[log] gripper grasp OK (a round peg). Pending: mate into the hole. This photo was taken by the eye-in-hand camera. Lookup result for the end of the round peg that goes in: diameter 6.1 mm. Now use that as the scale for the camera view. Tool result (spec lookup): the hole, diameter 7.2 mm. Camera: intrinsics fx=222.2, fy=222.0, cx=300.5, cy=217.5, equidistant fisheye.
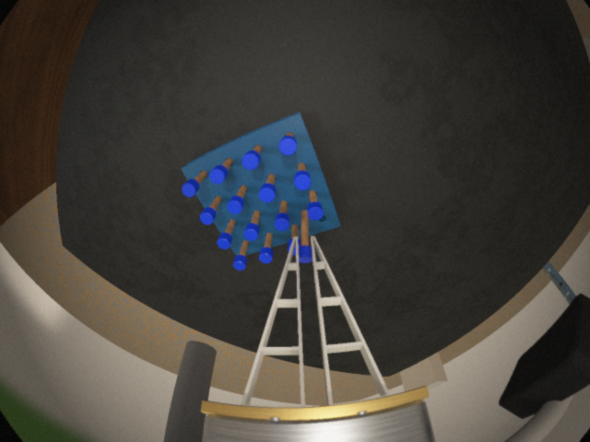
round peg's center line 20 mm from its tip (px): (304, 231)
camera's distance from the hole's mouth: 20.4 cm
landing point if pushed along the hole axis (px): (304, 207)
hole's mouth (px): (322, 218)
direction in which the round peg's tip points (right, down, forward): [0.01, -0.81, 0.59]
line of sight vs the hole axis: 33 deg
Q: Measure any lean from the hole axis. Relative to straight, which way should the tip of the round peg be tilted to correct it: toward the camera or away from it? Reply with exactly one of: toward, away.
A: away
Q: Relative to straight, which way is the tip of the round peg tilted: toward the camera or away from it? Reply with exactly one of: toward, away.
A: toward
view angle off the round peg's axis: 53 deg
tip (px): (304, 212)
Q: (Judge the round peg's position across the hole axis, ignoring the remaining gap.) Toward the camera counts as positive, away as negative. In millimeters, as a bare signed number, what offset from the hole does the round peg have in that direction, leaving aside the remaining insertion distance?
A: 14.5
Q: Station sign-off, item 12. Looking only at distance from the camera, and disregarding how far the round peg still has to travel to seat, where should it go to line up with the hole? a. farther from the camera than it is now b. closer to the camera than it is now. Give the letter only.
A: a
